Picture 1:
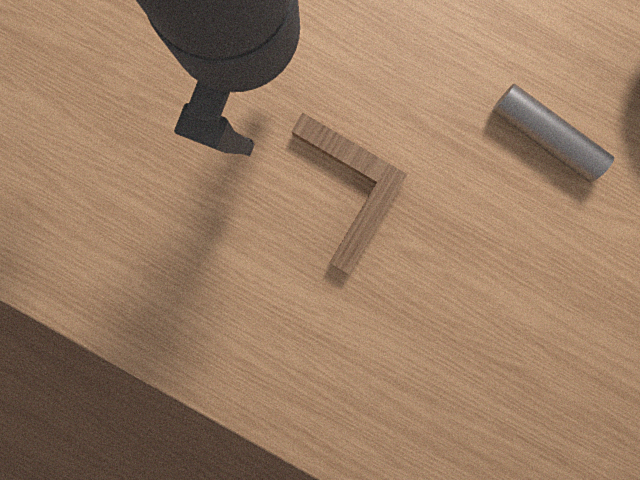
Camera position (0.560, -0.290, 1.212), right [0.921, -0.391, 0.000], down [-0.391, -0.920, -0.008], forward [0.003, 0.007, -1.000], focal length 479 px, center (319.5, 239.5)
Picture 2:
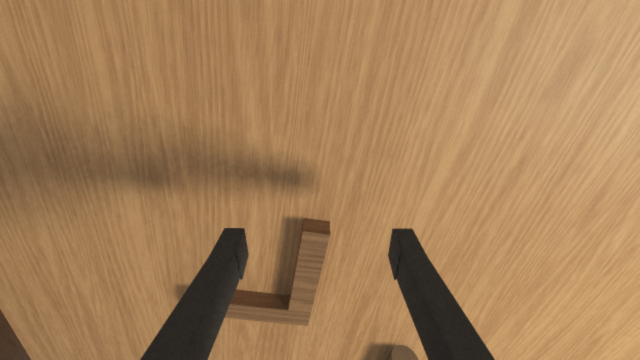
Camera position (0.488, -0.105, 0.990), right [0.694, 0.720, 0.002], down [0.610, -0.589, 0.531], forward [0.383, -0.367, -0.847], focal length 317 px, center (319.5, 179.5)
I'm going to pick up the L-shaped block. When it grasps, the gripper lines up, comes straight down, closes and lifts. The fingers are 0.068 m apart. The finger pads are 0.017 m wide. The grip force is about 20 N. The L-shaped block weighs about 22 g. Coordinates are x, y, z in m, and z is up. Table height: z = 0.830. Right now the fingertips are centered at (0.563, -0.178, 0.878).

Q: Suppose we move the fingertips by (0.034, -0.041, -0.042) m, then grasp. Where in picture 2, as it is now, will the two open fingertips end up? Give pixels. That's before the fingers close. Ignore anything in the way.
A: (259, 256) and (360, 256)

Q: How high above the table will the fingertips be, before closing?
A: 0.006 m

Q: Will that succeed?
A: Yes.
